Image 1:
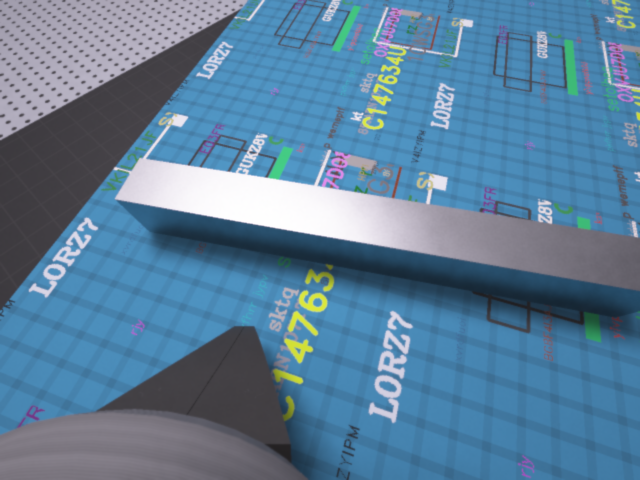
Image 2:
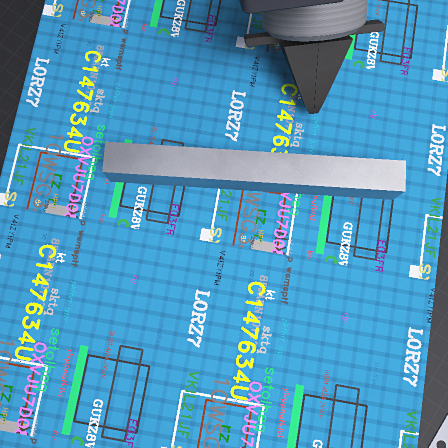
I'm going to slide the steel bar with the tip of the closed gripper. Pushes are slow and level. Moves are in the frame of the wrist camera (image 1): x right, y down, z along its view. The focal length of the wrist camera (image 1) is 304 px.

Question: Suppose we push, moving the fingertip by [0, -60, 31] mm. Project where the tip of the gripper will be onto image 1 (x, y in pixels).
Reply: [259, 194]

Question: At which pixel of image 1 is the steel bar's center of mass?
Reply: [372, 236]

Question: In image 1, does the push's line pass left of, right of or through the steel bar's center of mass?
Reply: Left of it

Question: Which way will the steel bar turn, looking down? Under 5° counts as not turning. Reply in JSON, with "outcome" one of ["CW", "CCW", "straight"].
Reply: {"outcome": "CW"}

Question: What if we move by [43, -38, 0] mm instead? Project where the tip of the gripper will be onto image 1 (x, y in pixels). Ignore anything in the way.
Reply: [351, 236]

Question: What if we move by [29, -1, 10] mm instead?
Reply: [318, 321]

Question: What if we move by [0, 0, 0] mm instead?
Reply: [245, 330]
